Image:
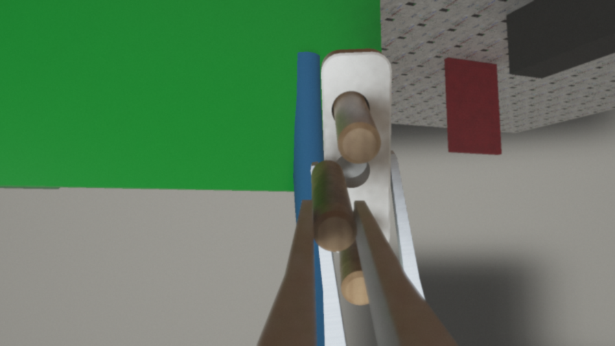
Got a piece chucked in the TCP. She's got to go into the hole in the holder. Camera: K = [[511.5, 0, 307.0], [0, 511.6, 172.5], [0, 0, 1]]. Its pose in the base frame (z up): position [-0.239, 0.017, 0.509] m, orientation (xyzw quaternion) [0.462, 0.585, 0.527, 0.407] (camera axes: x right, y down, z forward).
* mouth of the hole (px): (351, 170)
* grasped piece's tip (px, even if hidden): (327, 174)
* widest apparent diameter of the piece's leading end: 25 px
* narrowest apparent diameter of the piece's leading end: 24 px
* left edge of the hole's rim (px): (333, 172)
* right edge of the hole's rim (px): (370, 169)
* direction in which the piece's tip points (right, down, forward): [0.00, -0.27, 0.96]
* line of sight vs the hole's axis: 19°
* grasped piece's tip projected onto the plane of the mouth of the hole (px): (327, 174)
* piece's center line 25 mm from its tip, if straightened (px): (328, 194)
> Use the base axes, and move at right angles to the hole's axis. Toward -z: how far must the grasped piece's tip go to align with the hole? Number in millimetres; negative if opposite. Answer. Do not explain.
1
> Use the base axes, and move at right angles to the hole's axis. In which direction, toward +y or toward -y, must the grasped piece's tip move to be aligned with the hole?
+y
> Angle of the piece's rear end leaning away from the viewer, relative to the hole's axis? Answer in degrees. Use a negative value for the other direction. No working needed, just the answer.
-3
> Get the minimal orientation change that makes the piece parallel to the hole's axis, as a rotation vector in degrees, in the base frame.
[0, 3, 1]
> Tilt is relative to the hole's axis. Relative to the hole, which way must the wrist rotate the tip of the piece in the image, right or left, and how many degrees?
Right, 2 degrees
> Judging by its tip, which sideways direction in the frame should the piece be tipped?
Right
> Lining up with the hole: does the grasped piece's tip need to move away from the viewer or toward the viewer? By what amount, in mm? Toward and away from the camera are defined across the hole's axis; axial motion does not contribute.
0 mm
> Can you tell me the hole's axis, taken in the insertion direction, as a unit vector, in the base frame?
[0.87, 0.25, -0.43]
